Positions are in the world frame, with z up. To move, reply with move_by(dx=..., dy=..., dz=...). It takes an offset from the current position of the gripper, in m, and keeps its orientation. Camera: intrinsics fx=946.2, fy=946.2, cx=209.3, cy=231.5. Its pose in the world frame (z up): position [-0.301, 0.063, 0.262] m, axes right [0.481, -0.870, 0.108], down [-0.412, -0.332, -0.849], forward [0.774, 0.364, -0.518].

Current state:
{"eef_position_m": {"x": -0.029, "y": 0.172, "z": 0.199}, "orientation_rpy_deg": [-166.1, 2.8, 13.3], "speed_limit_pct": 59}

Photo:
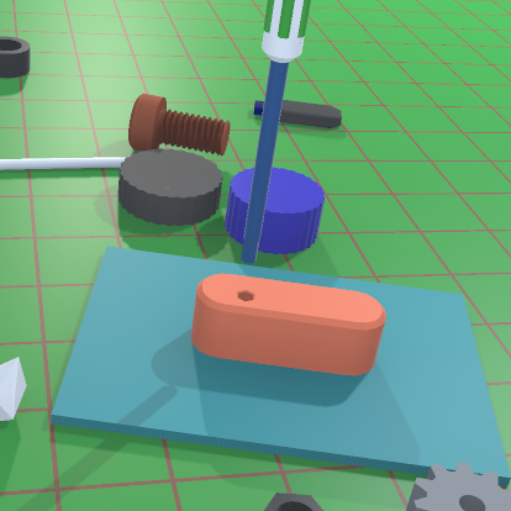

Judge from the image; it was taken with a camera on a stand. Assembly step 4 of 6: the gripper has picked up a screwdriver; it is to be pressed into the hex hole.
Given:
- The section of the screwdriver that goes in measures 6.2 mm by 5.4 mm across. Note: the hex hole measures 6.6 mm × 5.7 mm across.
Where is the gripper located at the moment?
{"x": -0.029, "y": 0.172, "z": 0.199}
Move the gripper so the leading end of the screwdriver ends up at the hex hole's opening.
move_by(dx=-0.003, dy=-0.002, dz=-0.014)
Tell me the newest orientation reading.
[-166.1, 2.8, 13.3]
